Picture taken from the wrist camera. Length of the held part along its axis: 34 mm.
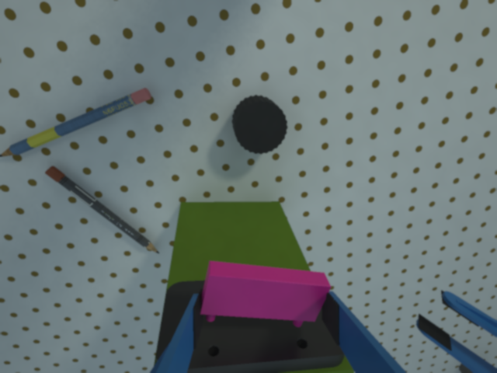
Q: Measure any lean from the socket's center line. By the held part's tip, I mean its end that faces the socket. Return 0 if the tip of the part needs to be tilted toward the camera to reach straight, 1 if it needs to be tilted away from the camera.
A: 1

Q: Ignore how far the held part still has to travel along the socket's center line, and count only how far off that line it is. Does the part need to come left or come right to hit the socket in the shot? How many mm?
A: Right, 3.8 mm

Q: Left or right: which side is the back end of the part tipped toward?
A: Right

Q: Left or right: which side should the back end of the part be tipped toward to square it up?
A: Left

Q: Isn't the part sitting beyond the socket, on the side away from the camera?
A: Yes

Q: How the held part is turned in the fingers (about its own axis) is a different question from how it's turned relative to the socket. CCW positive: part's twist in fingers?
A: +5°

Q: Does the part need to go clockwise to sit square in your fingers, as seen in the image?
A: Yes

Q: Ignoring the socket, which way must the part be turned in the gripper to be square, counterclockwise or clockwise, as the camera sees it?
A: It must be turned clockwise in the gripper.
